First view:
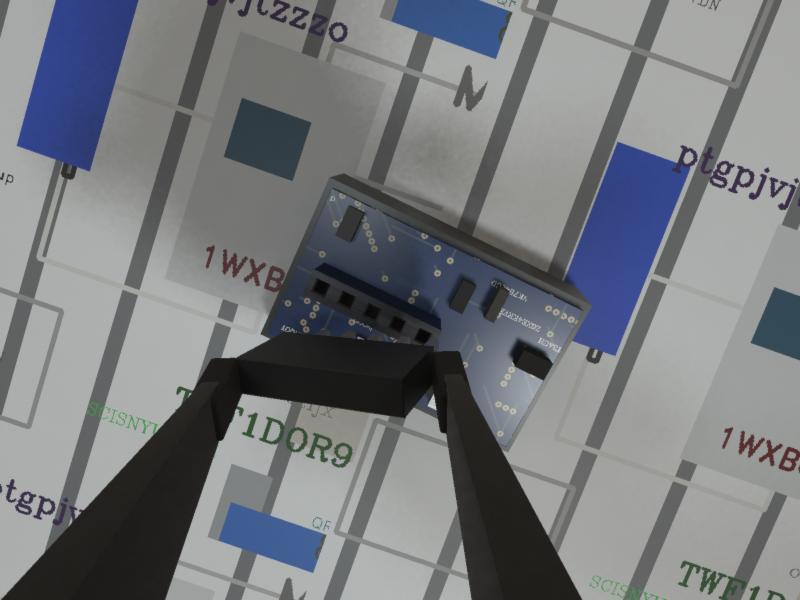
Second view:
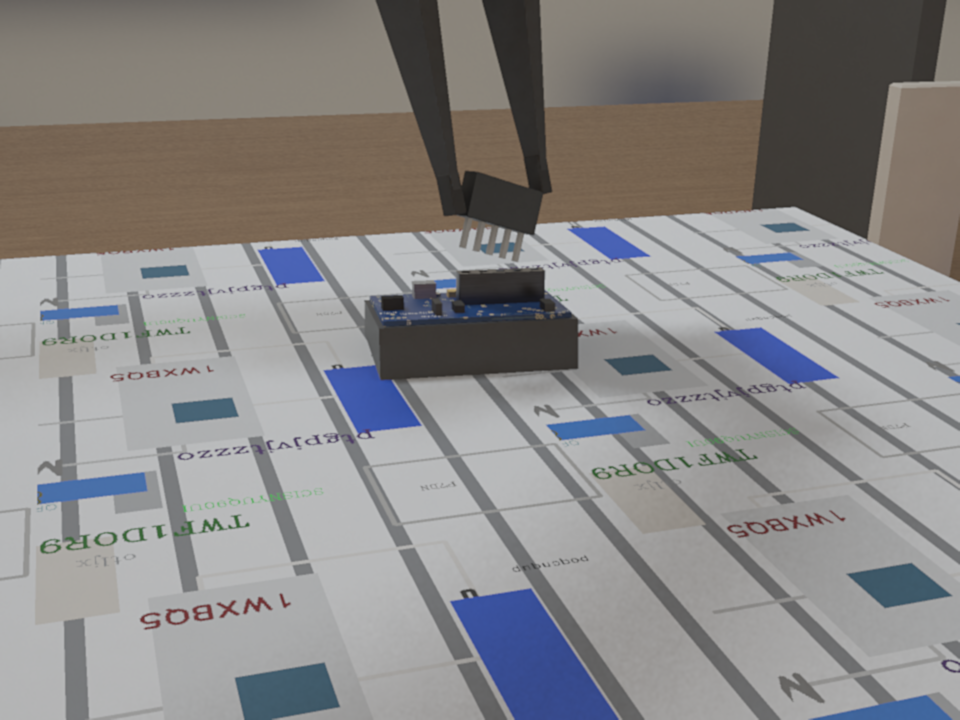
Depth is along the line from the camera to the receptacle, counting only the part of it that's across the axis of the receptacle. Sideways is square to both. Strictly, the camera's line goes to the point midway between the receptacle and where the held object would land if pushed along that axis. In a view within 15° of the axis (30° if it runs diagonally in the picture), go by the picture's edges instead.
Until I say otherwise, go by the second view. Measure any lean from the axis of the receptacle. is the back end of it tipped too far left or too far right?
right
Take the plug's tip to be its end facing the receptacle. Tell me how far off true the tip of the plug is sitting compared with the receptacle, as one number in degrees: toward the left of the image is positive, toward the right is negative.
12.0°
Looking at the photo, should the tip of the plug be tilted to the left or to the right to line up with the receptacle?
To the right.
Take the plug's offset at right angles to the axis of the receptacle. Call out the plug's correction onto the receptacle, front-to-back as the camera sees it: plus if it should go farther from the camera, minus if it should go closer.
-3 mm
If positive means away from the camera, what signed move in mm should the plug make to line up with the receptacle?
-3 mm
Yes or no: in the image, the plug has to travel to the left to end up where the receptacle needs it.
No
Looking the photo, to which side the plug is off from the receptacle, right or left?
Left
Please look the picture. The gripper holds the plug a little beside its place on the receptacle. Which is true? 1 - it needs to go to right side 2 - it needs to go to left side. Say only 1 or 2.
1
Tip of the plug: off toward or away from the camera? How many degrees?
Toward, 14.0°
